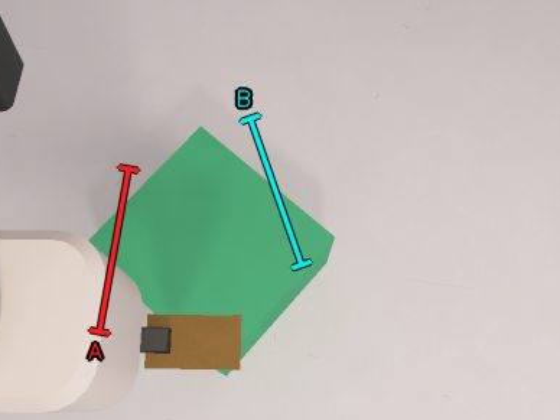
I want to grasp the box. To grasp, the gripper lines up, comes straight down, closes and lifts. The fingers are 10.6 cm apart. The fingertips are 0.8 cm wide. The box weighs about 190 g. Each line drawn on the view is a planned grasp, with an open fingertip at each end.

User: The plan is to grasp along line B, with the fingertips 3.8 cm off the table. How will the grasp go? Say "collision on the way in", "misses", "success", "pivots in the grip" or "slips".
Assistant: collision on the way in
